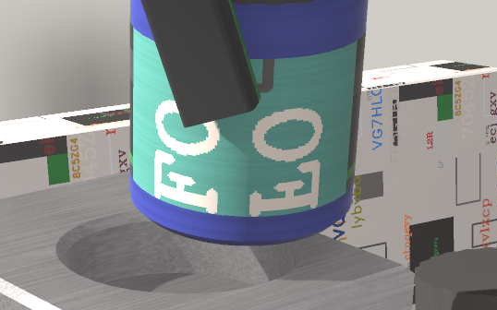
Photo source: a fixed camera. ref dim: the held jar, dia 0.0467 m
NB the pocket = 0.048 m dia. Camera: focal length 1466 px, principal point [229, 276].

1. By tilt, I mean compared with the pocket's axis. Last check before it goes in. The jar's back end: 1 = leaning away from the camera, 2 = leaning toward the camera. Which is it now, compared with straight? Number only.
2
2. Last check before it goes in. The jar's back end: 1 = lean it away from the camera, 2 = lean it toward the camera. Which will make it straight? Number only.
1
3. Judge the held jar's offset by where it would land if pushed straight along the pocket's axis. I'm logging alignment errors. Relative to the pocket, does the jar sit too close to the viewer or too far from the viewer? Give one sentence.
It sits too far from the viewer.
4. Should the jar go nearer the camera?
Yes
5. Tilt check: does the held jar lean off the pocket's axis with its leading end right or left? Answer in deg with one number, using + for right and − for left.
0
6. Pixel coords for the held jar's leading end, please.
[240, 200]
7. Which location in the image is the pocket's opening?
[179, 248]
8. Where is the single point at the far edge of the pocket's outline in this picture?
[182, 211]
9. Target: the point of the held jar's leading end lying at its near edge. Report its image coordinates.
[241, 245]
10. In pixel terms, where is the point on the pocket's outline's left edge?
[65, 245]
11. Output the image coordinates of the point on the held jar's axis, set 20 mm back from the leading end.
[244, 111]
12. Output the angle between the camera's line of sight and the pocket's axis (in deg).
70
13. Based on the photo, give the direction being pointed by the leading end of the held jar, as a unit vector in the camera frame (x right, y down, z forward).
[-0.03, 0.89, 0.46]
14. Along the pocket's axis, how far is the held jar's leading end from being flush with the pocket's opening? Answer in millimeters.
9 mm
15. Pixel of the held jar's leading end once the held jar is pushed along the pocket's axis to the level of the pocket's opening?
[239, 242]
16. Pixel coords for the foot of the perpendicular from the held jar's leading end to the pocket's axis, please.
[180, 206]
